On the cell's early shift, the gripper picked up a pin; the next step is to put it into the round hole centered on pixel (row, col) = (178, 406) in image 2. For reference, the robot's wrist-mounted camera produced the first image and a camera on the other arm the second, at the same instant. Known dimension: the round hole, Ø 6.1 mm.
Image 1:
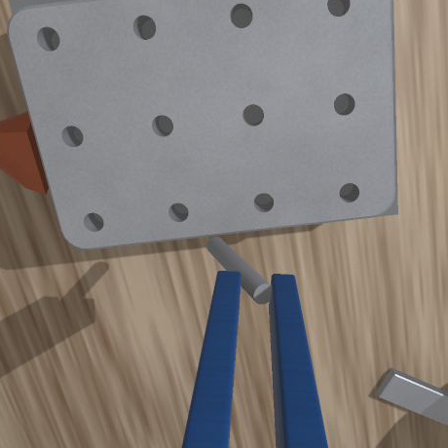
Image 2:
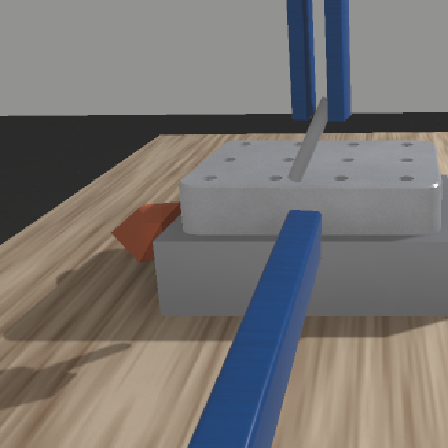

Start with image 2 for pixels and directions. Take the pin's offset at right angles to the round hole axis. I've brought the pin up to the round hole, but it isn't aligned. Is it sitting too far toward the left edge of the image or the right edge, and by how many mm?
The left edge, 43.5 mm

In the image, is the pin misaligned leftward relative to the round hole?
Yes

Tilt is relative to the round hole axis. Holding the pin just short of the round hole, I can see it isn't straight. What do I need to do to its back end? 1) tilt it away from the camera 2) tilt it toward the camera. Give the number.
1

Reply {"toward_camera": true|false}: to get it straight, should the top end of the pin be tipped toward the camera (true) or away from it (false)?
{"toward_camera": false}

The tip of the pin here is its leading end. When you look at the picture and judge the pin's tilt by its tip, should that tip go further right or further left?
The tip should go further right.

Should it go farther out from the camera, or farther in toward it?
Farther out from the camera, 6.2 mm.

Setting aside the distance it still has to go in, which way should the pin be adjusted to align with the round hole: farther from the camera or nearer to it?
Farther
